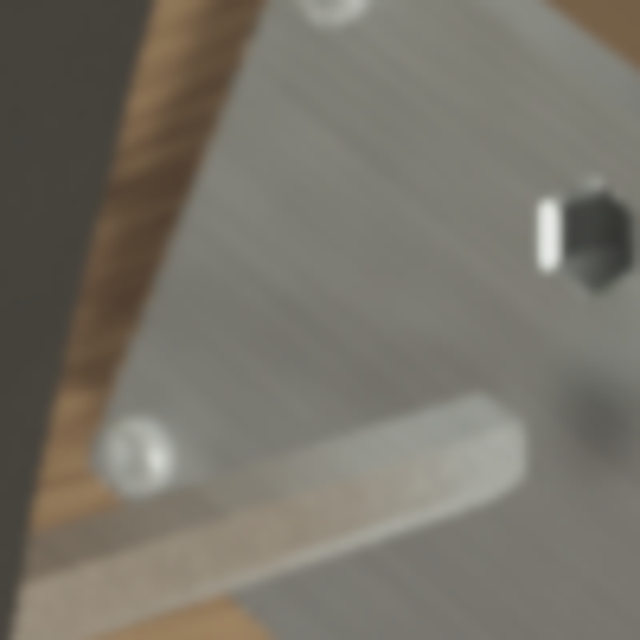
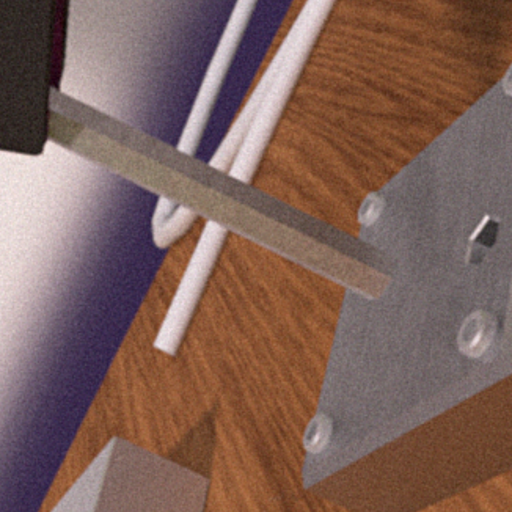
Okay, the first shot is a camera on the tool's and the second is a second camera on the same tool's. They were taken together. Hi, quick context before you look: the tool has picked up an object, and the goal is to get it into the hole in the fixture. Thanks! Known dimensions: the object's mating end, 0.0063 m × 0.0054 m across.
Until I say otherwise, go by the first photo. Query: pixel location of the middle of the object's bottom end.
(490, 445)
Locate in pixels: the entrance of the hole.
(589, 239)
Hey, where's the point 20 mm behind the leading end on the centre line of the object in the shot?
(250, 524)
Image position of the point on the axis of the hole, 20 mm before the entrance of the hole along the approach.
(359, 311)
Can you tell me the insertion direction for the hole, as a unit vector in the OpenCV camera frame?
[0.76, -0.30, 0.58]
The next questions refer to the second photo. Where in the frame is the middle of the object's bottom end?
(385, 279)
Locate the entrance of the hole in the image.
(482, 240)
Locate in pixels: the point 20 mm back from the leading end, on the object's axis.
(235, 205)
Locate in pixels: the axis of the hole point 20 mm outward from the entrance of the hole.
(323, 165)
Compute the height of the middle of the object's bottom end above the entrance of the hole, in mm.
5.5
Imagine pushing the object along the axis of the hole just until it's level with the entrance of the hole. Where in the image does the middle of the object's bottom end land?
(426, 299)
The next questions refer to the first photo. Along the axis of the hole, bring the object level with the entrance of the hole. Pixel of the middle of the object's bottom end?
(548, 423)
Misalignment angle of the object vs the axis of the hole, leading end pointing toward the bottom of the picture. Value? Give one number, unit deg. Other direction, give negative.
1
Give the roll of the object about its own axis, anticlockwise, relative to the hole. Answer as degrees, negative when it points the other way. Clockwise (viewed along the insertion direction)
4
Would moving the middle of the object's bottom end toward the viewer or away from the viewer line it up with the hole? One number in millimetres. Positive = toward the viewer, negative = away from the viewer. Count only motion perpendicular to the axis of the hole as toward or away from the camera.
6.6
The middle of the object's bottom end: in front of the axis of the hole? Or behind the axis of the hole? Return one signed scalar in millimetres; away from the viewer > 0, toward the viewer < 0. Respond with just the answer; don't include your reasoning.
6.6
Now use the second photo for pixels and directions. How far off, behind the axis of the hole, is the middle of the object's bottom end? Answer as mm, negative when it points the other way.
7.0
